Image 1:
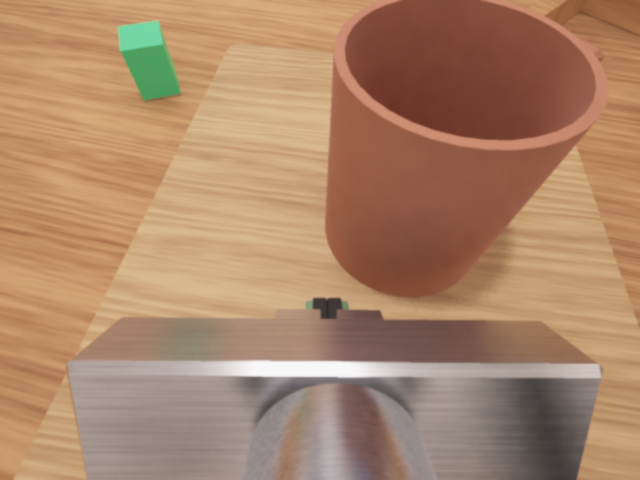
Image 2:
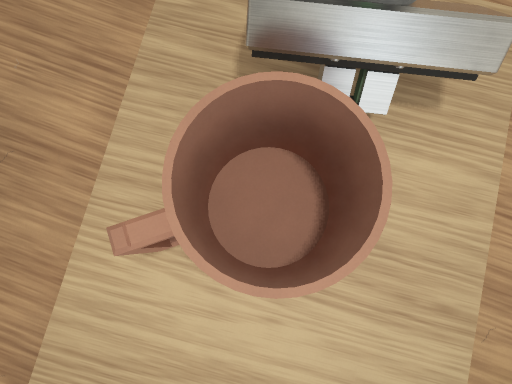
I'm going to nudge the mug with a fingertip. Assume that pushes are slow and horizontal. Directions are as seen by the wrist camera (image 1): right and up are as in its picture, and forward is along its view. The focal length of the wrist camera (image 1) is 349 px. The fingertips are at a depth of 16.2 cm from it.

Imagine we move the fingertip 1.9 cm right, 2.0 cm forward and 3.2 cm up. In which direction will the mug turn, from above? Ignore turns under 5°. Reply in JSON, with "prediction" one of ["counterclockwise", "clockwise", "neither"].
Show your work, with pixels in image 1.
The push goes from (326, 311) to (362, 242).
In image 1, it goes mostly up.
The center of mass is at (430, 171). Projected to the push's height, it's at (412, 215).
The push's line passes left of the center of mass.
Pushing up, left of the center of mass, turns it clockwise.
Answer: {"prediction": "clockwise"}
